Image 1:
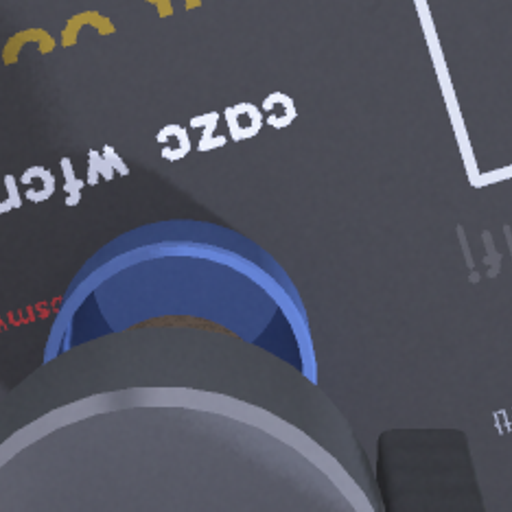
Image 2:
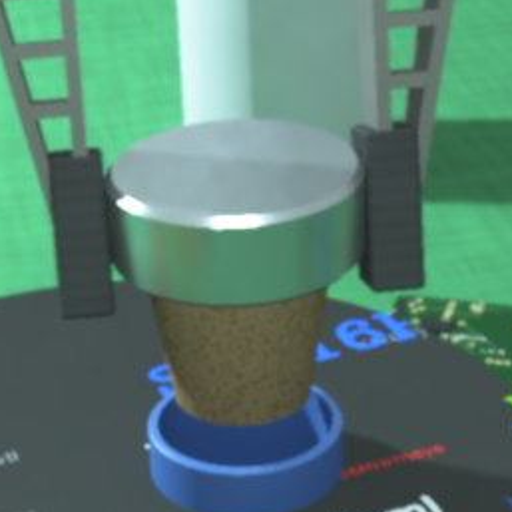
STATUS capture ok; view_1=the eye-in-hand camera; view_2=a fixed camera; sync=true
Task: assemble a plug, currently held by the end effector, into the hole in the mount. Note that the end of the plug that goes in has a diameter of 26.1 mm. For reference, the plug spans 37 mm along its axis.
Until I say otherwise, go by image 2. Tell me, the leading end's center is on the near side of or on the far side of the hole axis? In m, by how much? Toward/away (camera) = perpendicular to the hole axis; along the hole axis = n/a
far side, 0.0017 m
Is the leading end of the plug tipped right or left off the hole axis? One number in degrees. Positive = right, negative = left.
0
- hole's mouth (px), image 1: (179, 380)
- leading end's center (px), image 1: (177, 414)
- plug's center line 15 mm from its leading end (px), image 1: (171, 490)
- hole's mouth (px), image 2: (244, 419)
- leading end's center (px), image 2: (242, 390)
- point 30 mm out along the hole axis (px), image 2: (237, 239)
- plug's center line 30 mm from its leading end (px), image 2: (235, 208)
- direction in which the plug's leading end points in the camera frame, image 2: [0.07, 0.86, 0.51]
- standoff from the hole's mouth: 0.0040 m
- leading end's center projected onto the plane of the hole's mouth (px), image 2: (243, 413)
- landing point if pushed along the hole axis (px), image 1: (178, 397)
